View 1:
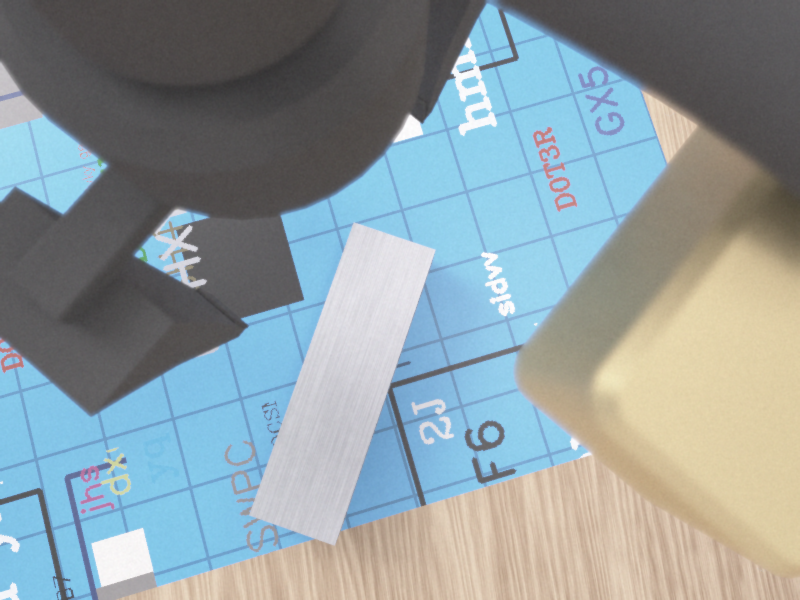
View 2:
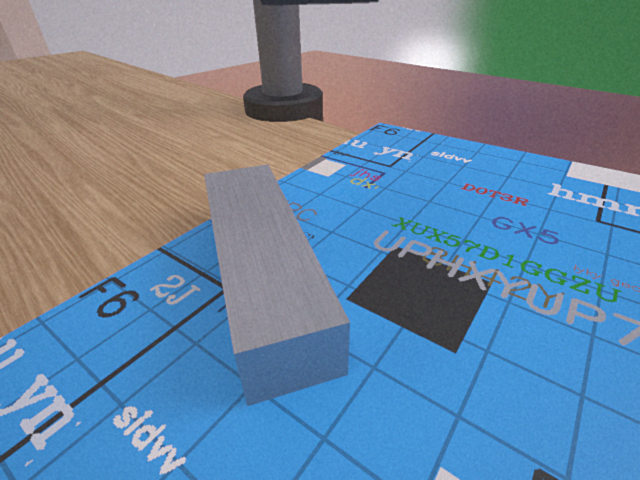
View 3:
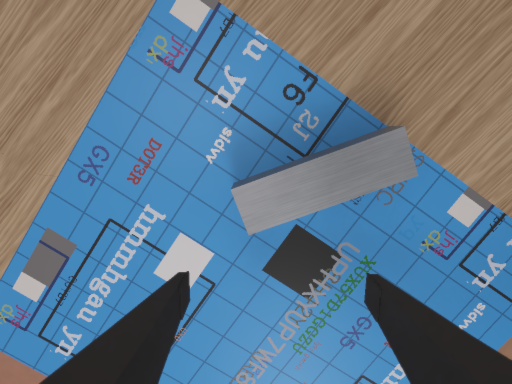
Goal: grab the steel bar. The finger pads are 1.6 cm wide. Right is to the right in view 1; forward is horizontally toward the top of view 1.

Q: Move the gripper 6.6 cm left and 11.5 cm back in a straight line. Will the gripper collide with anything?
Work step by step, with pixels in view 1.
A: Path of the gripper's tip: (318, 208) to (92, 584)
Height above the table: 12.3 cm to 12.3 cm
Nothing is in the way.
Answer: No.
